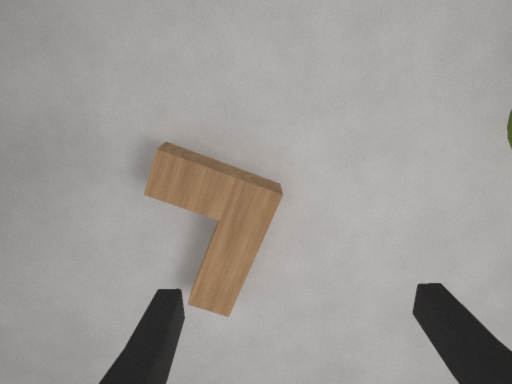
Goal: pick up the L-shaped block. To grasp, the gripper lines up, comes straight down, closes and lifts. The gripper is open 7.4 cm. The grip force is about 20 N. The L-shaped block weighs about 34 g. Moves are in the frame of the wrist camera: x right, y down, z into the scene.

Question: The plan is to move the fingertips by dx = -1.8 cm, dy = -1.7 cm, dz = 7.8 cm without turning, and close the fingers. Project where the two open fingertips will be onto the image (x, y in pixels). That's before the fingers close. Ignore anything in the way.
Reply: [182, 226] and [315, 223]

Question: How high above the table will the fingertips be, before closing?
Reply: 1.0 cm

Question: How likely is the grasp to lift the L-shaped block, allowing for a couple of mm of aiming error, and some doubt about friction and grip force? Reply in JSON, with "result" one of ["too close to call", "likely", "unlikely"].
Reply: {"result": "likely"}
